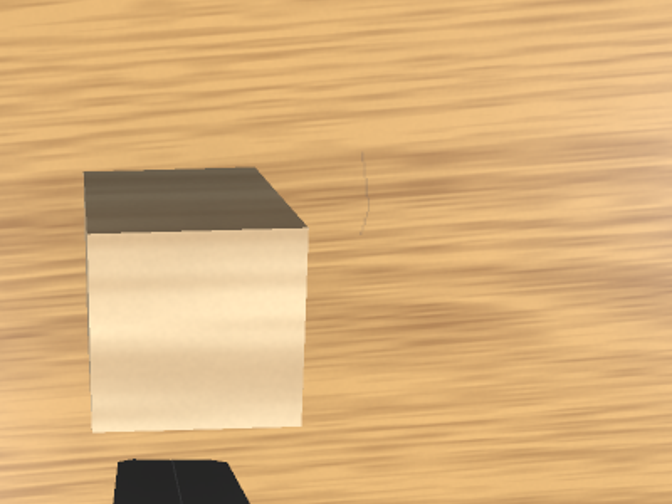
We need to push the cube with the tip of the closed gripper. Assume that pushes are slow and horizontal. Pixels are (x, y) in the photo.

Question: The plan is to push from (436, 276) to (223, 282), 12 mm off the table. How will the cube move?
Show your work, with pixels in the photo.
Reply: In the photo, it goes mostly left.
The center of mass is at (181, 286).
The push's line passes through the center of mass.
Pushing left, through the center of mass, slides it with almost no turn.
Answer: It slides along with almost no turn.
